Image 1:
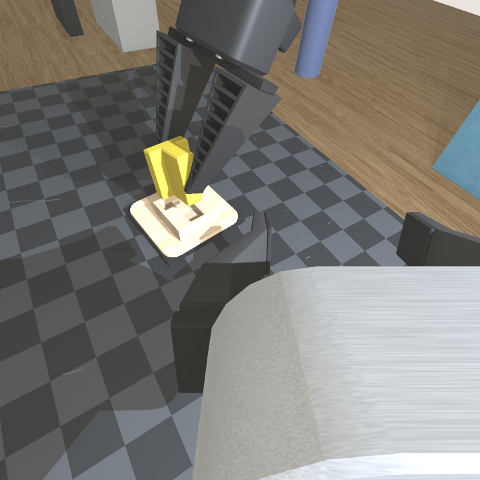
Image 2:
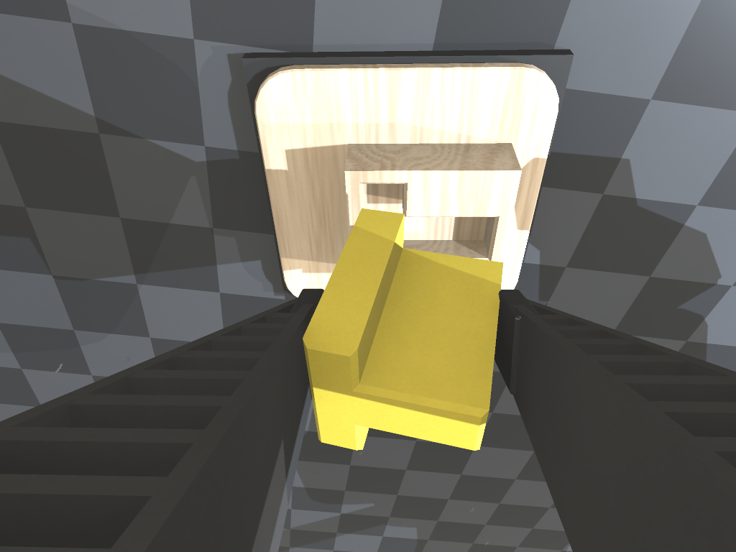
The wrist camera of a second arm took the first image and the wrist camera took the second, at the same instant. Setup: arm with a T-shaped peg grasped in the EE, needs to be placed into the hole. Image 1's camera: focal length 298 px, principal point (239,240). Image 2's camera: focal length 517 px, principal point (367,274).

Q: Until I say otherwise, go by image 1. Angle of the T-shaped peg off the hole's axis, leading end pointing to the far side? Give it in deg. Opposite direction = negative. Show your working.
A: If it were straight, the T-shaped peg would be seen about 47° from end-on
It's seen about 58° from end-on
Its back end leans 58 - 47 = 11° to the far side, so its leading end points to the near side
Final answer: -11

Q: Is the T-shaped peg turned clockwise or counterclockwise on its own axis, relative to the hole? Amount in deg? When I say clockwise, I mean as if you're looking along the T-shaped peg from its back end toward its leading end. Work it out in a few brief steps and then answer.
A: Across its leading end, its midline runs from (168,203) to (200,188)
Matched to the hole, that would run from (168,203) to (200,188)
So it's rolled about 0°
Final answer: 0 degrees

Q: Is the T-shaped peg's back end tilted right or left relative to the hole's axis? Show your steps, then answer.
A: Leading end at (185,195)
30 mm back along its center line: (177,166)
If it were straight, that would be at (181,169)
The difference has a component of 3.9 px left
At about 1.19 px/mm, that's 3.9 / 1.19 = 3.3 mm
Its back end leans asin(3.3 / 30) = 6° that way, so its leading end points right
Final answer: left
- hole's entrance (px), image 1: (186,205)
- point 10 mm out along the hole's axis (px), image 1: (185,198)
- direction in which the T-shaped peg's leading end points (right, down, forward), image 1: [0.09, 0.74, 0.67]
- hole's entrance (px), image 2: (427,240)
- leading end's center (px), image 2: (430,270)
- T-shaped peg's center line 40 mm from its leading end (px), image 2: (400,390)
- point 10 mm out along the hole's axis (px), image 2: (429,262)
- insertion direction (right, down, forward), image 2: [0.03, -0.67, 0.74]
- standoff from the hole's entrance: 13.2 mm
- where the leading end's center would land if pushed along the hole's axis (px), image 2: (427,240)
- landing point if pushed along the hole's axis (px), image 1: (186,205)
